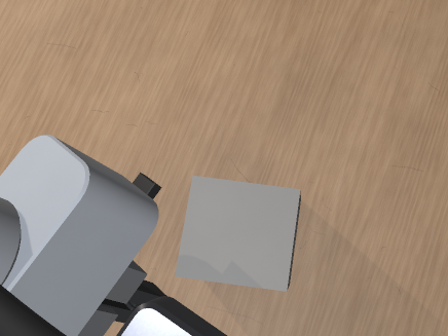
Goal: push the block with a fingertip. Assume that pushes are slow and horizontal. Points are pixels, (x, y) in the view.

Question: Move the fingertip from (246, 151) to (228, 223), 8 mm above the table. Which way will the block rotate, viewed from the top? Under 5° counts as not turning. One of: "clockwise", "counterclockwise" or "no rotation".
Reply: counterclockwise
